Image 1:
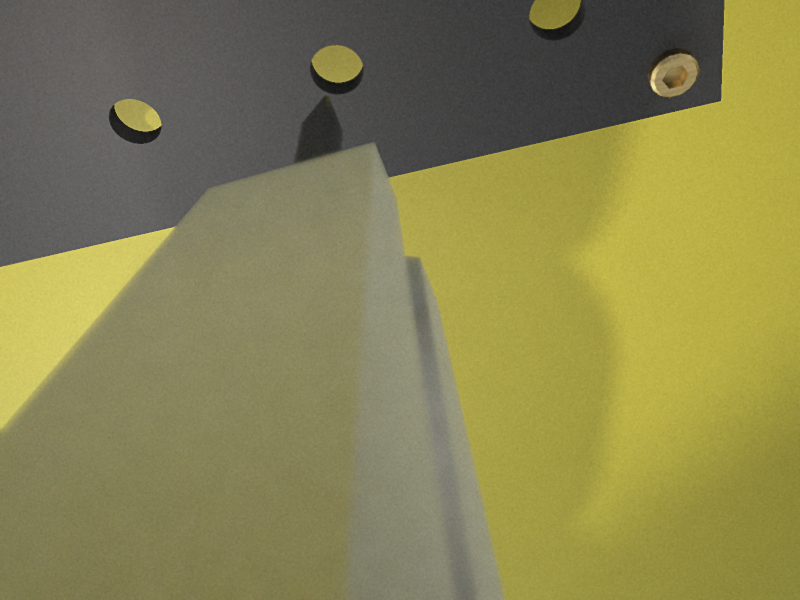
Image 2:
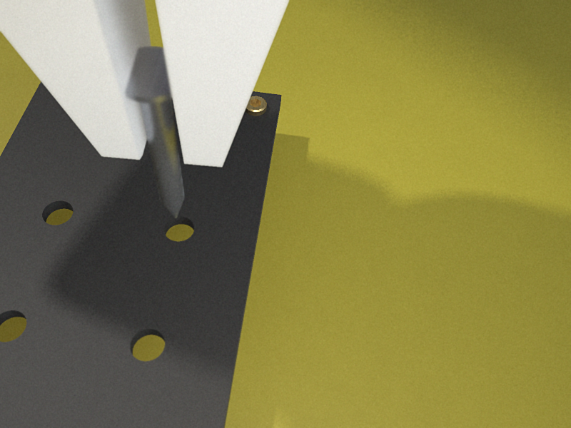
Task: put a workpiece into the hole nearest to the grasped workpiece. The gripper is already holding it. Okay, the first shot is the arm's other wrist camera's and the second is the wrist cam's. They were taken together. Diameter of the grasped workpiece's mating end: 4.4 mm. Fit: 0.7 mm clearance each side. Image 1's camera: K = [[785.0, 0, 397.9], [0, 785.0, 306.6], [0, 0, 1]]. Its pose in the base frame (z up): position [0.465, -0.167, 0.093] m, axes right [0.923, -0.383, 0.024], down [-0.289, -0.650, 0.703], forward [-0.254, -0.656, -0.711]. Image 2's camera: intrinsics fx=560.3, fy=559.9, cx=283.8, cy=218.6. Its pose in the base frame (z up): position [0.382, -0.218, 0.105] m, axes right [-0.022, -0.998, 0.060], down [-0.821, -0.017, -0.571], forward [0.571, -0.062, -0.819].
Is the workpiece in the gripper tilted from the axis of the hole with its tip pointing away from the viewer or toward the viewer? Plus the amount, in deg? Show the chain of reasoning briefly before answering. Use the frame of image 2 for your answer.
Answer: If it were straight, the workpiece would be seen about 36° from end-on
It's seen about 33° from end-on
Its tail end leans 36 - 33 = 3° toward the viewer, so its tip points away from the viewer
Answer: Away, 3°
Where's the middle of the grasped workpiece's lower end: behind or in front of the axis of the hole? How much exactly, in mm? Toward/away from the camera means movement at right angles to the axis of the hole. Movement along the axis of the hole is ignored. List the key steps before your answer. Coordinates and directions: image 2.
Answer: Image 2: tip at (175, 216), hole at (179, 228)
Image 1: tip at (326, 98), hole at (336, 70)
Let g be the gap along the axis, d the offset away from image 2's camera, and s the offset to the right in image 2
s ≈ -0.3 mm
In image 2 it looks 2.3 mm out along the axis: 0.56 g + 0.83 d = 2.3
In image 1 it looks 2.9 mm out along the axis: 0.47 g - 0.59 d + 0.66 s = 2.9
Solving: g = 5.5 mm, d = -0.9 mm
Answer: In front, 0.9 mm
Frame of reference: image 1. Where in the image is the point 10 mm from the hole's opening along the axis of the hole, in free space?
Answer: (333, 118)
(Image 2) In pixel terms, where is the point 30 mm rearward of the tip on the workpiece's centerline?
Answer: (156, 105)
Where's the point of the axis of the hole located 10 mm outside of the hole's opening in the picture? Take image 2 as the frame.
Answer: (174, 198)
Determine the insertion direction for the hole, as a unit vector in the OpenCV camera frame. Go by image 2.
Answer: [-0.06, 0.57, 0.82]
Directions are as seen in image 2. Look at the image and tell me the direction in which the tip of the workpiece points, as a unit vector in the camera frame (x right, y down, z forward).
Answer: [-0.07, 0.53, 0.84]
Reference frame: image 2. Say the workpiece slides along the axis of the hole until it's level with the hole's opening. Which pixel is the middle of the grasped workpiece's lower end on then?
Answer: (178, 232)
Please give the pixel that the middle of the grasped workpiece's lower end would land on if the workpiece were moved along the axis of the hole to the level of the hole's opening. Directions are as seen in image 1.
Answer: (328, 72)
